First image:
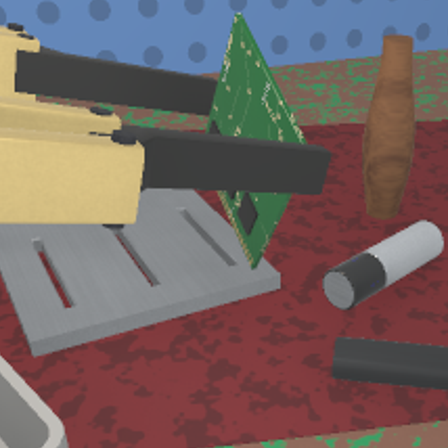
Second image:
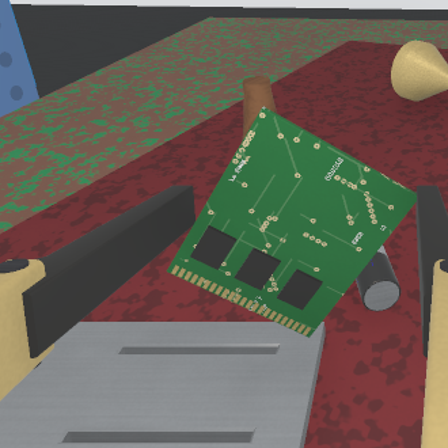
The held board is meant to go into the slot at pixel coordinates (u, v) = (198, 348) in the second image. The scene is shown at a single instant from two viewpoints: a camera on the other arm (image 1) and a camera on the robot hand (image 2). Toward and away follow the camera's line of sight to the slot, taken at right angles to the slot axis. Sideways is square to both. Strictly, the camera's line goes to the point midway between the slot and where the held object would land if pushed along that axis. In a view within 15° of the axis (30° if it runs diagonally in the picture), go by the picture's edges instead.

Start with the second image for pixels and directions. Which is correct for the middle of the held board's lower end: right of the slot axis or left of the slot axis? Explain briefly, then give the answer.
Leading end at (240, 304), slot at (198, 348)
Gap along the axis ≈ 15.8 mm
Pushed straight in, it lands at (247, 342)
Its miss has a component of 50.0 px right
Scale that way ≈ 3.49 px/mm
Offset = 50.0 / 3.49 = 14.3 mm
=> right
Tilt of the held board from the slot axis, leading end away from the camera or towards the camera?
away
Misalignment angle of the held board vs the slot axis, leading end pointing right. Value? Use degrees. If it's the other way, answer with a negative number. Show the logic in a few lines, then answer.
Leading end at (240, 304)
50 mm back along its center line: (320, 187)
If it were straight, that would be at (215, 160)
The difference has a component of 93.6 px right
At about 3.82 px/mm, that's 93.6 / 3.82 = 24.5 mm
Its rear end leans asin(24.5 / 50) = 29° that way, so its leading end points left
=> -29
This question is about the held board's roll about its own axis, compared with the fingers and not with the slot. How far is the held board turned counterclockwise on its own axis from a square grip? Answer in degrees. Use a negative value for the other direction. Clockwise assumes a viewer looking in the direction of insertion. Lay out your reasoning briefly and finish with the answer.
Across its leading end, its midline runs from (168, 270) to (308, 335)
Square in the fingers, that would run from (168, 270) to (308, 335)
So it's rolled about 0°
=> 0
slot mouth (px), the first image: (205, 234)
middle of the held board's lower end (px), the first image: (227, 209)
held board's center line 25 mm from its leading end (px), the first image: (242, 165)
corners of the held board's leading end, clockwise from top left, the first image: (200, 154), (204, 153), (255, 267), (251, 268)
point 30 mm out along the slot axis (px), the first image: (200, 156)
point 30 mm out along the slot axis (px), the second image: (180, 273)
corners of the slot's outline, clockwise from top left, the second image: (122, 345), (277, 345), (275, 352), (117, 352)
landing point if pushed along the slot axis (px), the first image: (228, 250)
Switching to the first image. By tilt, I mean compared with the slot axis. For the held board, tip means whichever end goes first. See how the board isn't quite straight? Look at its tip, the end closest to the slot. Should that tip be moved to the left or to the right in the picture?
Right
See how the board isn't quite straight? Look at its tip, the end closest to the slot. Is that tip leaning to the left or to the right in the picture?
Left
